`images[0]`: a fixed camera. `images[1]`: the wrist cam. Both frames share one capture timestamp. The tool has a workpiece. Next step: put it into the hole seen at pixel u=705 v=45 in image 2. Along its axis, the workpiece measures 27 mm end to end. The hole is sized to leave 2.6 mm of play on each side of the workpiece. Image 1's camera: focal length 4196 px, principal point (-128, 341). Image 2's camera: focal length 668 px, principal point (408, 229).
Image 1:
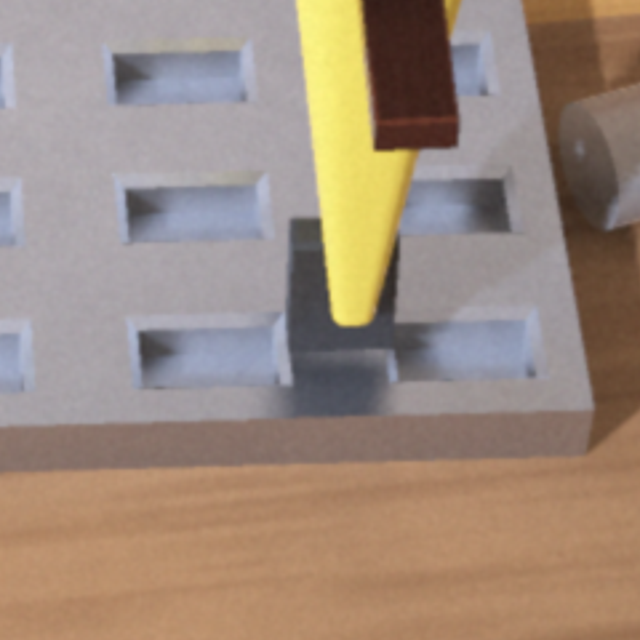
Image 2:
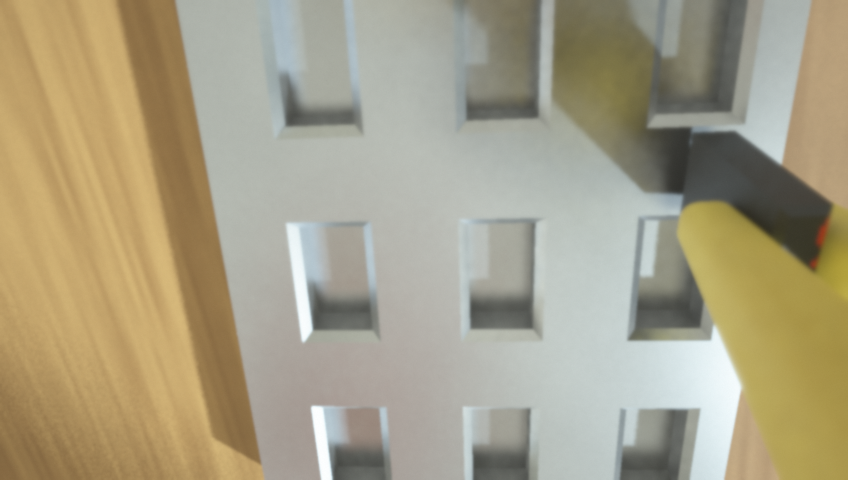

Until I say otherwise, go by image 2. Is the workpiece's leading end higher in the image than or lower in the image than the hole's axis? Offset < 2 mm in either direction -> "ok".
Lower
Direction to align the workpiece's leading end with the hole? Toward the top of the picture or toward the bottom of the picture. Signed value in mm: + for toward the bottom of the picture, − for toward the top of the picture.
-19.0
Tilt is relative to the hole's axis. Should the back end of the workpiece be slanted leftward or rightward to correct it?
It should be slanted leftward.
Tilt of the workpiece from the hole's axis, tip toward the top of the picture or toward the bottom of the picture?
Up
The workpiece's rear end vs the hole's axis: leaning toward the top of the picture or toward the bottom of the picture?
Down
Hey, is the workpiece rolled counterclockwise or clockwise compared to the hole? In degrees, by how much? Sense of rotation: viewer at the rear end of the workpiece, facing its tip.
0.9° clockwise
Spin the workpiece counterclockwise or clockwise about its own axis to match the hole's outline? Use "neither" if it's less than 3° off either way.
neither
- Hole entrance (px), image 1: (463, 343)
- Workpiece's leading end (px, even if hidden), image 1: (338, 338)
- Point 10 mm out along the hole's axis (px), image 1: (470, 300)
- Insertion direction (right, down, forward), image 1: [0.01, 0.64, 0.77]
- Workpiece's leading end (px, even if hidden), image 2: (703, 178)
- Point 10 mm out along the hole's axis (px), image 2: (731, 57)
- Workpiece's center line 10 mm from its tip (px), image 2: (731, 206)
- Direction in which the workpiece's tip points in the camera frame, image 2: [0.00, -0.45, 0.89]
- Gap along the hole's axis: 3.1 mm
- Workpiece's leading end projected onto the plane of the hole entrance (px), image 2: (696, 171)
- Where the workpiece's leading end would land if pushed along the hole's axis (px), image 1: (336, 351)
